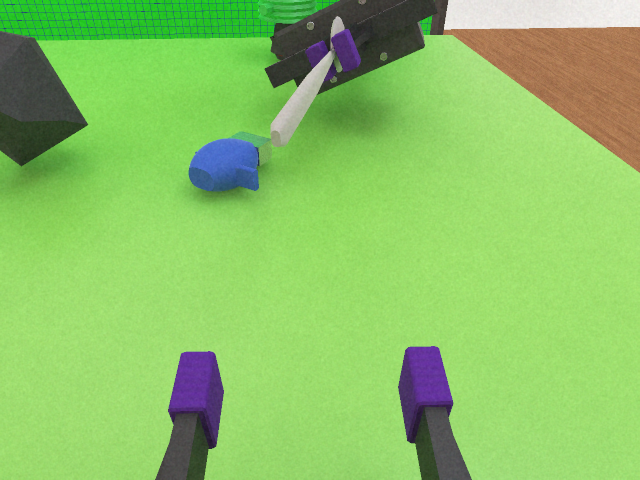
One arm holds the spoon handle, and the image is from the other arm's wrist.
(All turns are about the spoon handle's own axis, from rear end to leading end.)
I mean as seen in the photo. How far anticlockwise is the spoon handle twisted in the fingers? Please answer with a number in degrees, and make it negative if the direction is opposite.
-19.0
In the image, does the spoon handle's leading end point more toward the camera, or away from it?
Toward
